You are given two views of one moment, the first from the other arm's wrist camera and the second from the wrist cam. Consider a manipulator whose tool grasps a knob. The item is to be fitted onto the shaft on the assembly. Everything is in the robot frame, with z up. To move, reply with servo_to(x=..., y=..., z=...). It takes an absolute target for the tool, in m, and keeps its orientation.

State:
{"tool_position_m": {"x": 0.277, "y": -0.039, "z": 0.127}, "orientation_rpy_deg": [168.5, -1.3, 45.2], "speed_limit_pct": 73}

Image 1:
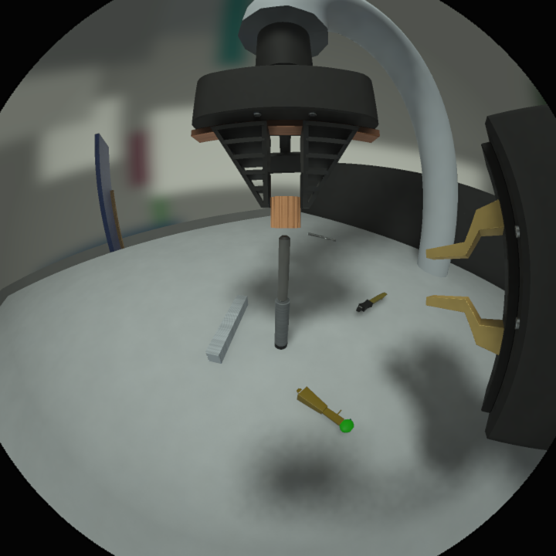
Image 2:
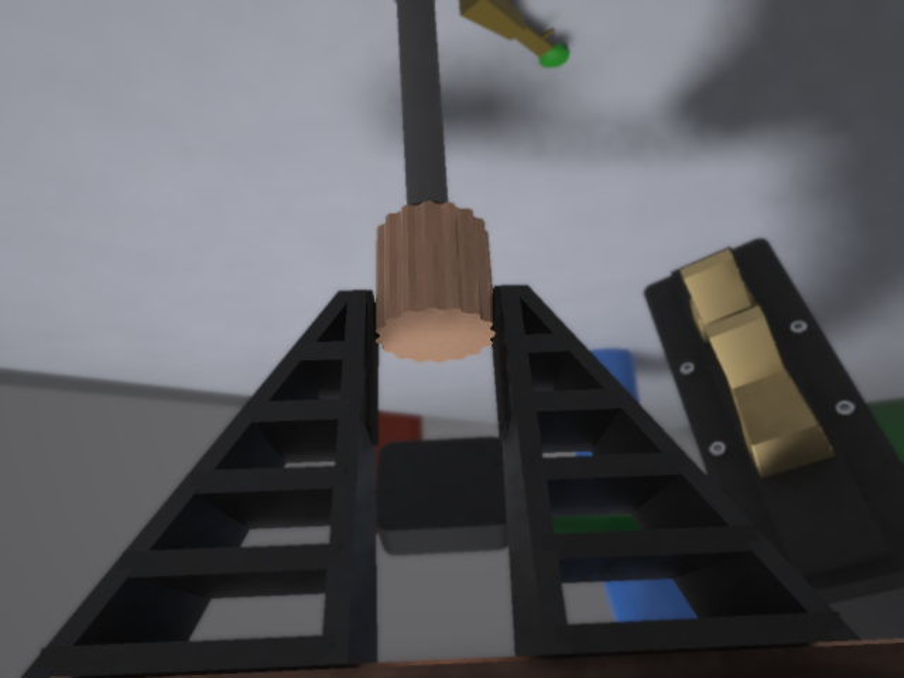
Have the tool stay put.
servo_to(x=0.277, y=-0.039, z=0.127)

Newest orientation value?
[168.5, -1.3, 45.2]
